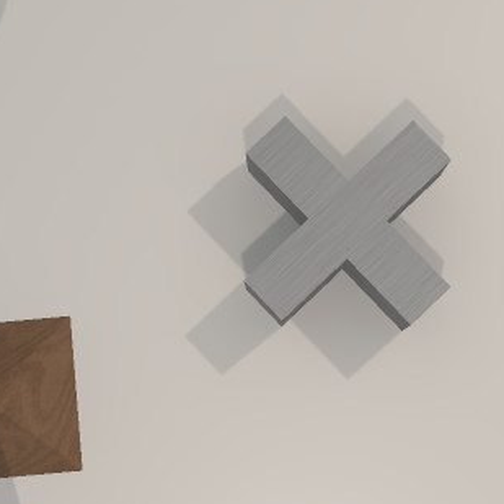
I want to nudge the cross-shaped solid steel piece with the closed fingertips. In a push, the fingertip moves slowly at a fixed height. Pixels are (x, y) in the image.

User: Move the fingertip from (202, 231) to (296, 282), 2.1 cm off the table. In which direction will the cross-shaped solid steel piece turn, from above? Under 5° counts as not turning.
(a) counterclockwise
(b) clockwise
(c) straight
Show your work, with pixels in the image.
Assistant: In the image, it goes mostly right.
The center of mass is at (345, 226).
The push's line passes below the center of mass.
Pushing right, below the center of mass, turns it counterclockwise.
Answer: a
